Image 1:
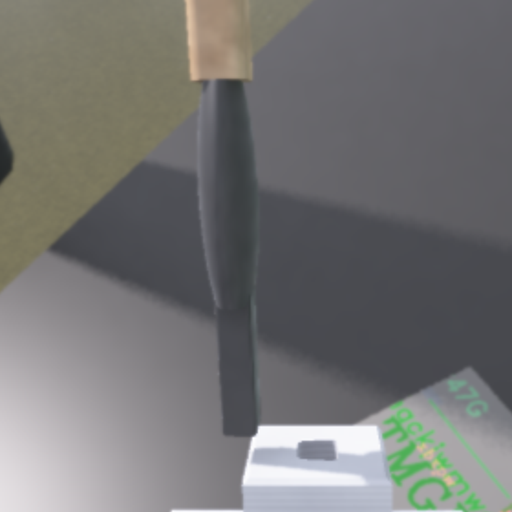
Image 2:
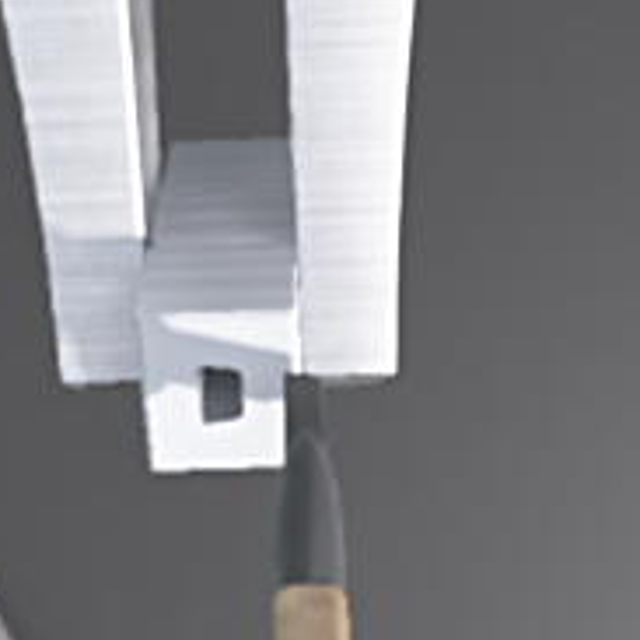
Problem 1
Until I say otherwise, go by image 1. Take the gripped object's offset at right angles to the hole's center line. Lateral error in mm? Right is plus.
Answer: -6 mm
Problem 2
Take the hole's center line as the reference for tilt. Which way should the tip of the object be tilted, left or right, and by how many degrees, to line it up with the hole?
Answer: Left, 2 degrees
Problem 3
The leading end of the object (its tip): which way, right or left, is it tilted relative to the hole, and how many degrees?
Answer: Right, 2°
